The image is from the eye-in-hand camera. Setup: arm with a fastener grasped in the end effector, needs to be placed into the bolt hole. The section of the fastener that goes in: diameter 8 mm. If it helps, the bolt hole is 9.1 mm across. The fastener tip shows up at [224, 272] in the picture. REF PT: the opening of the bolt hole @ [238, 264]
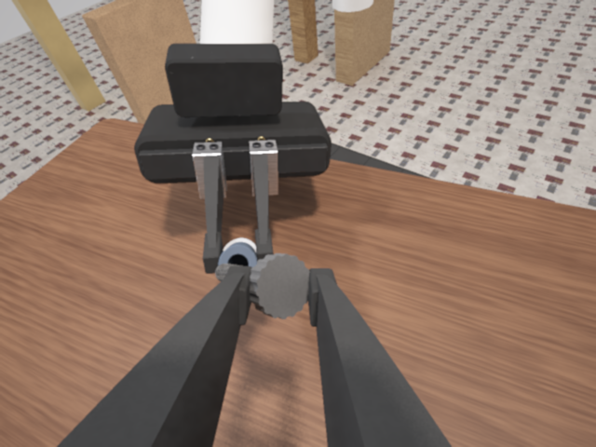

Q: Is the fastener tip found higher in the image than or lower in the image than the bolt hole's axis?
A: lower

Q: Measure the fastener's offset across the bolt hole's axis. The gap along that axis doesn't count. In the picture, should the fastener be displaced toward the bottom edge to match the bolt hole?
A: No

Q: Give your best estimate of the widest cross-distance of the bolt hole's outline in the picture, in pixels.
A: 21

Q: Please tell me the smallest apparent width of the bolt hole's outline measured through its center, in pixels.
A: 21

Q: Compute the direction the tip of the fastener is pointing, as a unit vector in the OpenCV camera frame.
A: [-0.54, 0.04, 0.84]

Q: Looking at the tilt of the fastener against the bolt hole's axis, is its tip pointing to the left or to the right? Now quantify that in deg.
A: 25.3° left

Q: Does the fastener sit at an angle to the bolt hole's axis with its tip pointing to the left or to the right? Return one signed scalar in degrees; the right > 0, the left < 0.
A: -25.3

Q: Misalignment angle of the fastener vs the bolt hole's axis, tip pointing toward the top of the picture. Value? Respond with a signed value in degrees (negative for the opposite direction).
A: -1.8

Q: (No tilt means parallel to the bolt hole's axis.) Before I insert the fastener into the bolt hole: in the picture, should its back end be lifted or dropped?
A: Dropped

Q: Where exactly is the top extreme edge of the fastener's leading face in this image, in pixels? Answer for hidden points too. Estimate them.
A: [223, 263]

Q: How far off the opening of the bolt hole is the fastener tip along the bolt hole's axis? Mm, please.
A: Unclear when looking along the axis: about 2 to 18 mm. A side view would settle it.

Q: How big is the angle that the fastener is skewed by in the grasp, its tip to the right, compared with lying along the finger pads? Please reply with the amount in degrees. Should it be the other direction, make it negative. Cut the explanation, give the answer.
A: -31.3

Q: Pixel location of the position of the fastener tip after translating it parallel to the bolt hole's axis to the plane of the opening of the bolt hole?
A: [224, 271]
